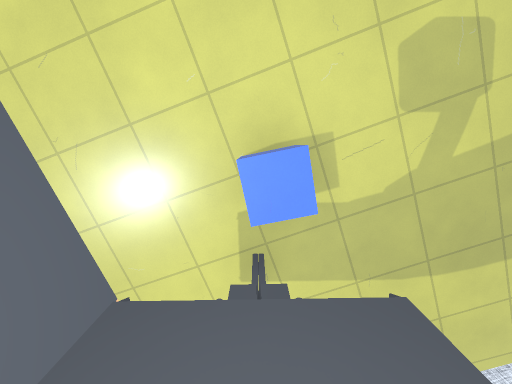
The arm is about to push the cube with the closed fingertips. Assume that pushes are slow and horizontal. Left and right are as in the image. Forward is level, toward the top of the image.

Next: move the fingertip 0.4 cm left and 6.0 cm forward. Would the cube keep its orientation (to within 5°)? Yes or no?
No

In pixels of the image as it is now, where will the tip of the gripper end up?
[252, 184]

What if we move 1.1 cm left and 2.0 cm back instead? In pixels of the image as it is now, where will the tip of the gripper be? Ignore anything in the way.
[243, 287]
